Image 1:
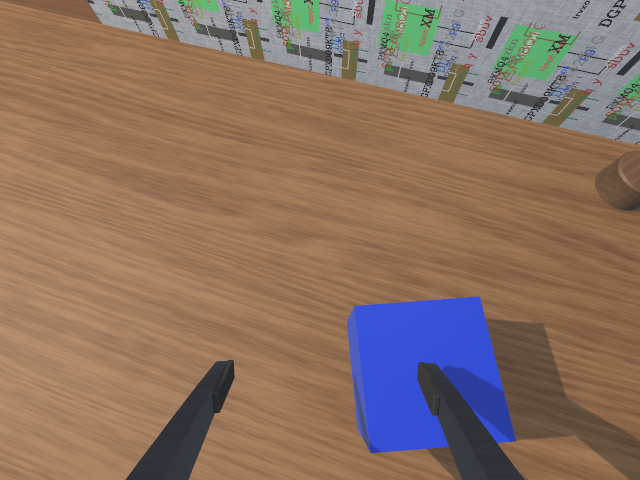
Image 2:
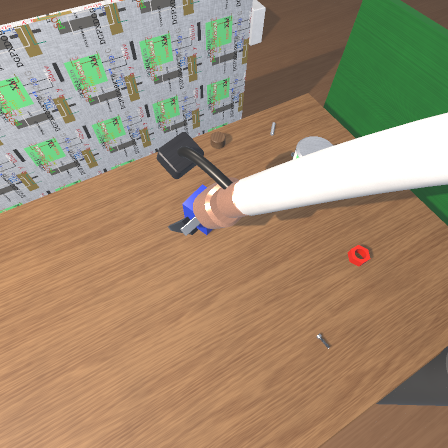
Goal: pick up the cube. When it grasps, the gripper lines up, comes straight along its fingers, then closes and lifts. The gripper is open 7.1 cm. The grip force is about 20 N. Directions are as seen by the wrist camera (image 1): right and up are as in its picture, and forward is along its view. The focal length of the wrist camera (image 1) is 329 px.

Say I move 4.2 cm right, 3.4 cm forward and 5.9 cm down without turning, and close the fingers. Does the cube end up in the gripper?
No

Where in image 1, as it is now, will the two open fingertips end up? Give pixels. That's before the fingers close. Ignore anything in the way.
(338, 460) and (483, 463)
